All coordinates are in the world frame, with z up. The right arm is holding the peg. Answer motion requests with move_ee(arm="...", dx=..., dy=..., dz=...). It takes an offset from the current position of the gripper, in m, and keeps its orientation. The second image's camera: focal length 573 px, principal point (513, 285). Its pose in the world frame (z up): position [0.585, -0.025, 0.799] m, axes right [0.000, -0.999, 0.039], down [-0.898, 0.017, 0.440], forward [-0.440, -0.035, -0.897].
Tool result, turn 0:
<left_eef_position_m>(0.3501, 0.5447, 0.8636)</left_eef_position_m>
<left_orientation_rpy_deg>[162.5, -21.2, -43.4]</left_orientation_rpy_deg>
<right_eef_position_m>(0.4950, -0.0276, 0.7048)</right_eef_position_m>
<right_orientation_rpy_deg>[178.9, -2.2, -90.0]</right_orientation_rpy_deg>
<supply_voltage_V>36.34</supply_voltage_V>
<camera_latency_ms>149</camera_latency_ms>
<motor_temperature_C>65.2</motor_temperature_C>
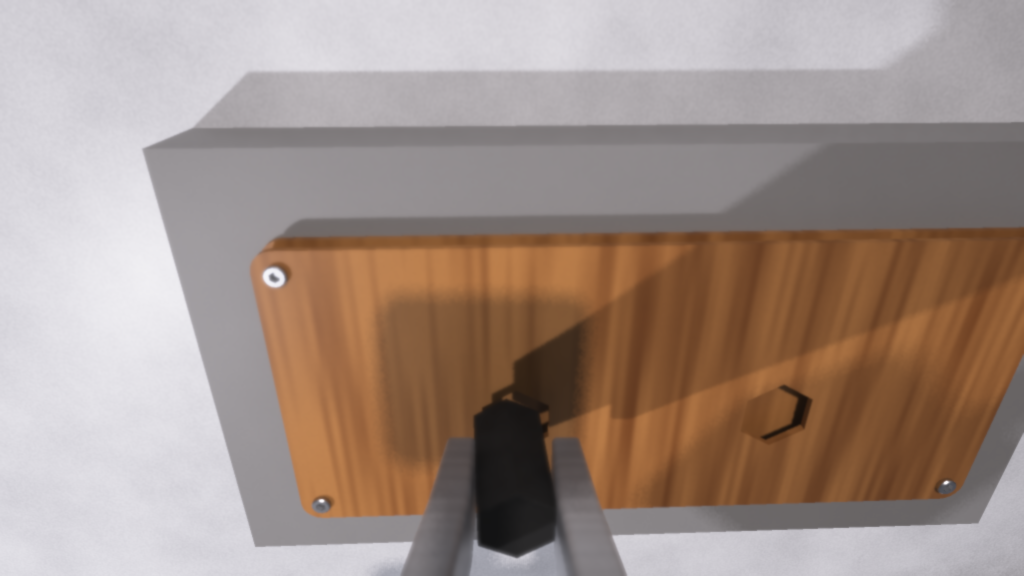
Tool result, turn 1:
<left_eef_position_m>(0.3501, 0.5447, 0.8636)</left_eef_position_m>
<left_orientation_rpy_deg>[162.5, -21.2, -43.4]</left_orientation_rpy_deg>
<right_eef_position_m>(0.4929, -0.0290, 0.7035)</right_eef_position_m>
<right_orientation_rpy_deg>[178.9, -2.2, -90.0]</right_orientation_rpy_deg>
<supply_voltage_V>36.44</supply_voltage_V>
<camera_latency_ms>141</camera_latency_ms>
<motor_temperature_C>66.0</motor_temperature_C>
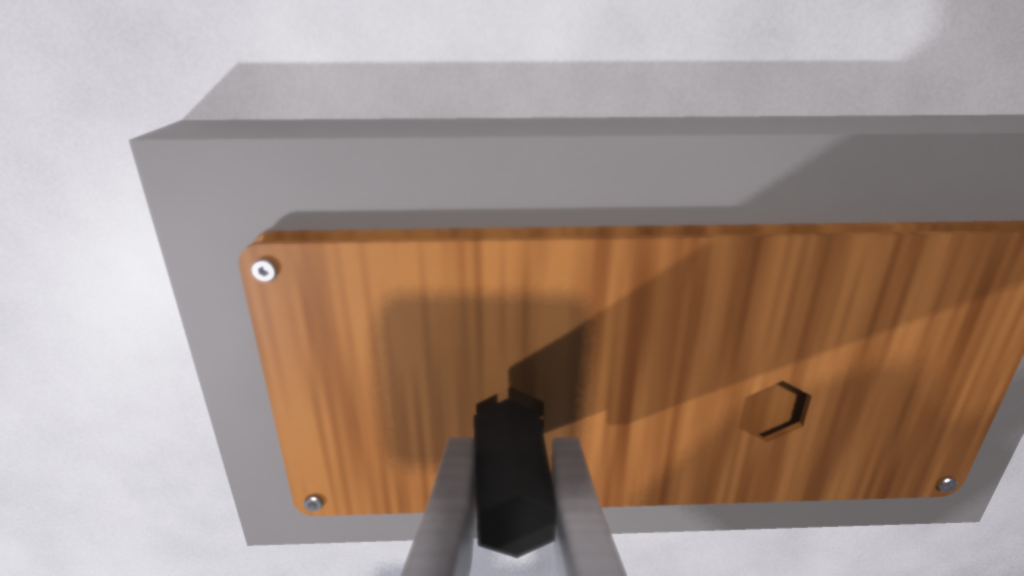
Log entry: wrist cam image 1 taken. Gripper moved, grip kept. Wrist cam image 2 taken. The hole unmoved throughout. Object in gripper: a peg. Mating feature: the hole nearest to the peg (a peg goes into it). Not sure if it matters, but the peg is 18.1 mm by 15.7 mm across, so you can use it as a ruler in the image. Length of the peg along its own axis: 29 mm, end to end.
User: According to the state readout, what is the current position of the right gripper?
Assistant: (0.4929, -0.0290, 0.7035)
